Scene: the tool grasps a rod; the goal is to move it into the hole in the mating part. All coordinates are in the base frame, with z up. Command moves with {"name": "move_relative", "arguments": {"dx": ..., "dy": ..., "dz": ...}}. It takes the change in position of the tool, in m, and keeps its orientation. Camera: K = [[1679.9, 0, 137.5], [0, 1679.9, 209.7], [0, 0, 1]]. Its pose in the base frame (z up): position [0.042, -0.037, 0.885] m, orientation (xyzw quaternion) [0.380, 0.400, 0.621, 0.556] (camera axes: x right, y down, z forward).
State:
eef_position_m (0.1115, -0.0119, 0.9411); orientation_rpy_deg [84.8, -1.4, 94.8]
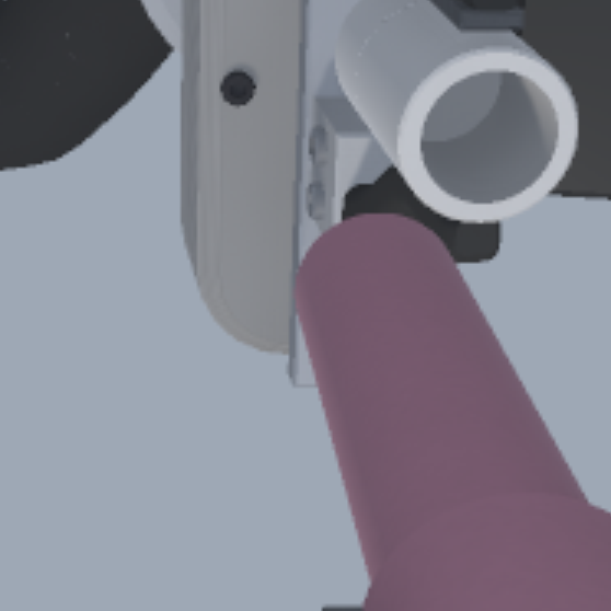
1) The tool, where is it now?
(0.1115, -0.0119, 0.9411)

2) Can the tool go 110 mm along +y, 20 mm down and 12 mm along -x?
{"name": "move_relative", "arguments": {"dx": -0.0120, "dy": 0.1100, "dz": -0.0200}}
